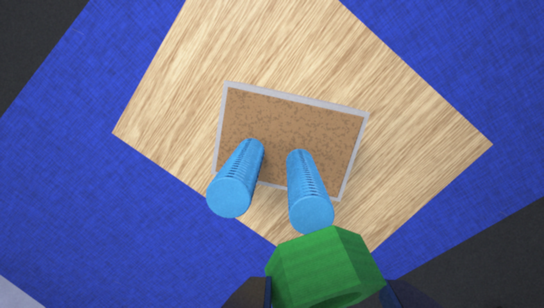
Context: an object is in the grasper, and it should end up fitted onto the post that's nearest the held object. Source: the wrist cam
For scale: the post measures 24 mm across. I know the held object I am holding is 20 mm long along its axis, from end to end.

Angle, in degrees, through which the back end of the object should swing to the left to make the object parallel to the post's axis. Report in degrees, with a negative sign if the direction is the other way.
9
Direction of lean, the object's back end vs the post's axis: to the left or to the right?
right
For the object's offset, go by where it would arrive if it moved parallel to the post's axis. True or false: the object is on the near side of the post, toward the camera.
False
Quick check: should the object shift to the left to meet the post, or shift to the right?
It should shift to the right.
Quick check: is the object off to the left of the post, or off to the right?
It's off to the left.
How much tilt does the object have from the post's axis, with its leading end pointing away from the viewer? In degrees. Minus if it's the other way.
-31
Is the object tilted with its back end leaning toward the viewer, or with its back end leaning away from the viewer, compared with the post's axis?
away
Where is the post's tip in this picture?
(311, 216)
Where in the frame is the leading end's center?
(311, 250)
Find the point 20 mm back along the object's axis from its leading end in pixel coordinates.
(330, 303)
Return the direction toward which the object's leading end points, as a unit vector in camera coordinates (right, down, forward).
[-0.23, -0.69, 0.69]
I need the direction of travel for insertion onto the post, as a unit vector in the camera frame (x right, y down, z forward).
[0.04, -0.28, 0.96]
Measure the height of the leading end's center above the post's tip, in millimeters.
18.0 mm
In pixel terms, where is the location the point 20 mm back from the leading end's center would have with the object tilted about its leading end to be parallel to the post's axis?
(318, 290)
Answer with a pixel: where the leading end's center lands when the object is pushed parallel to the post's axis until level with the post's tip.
(307, 226)
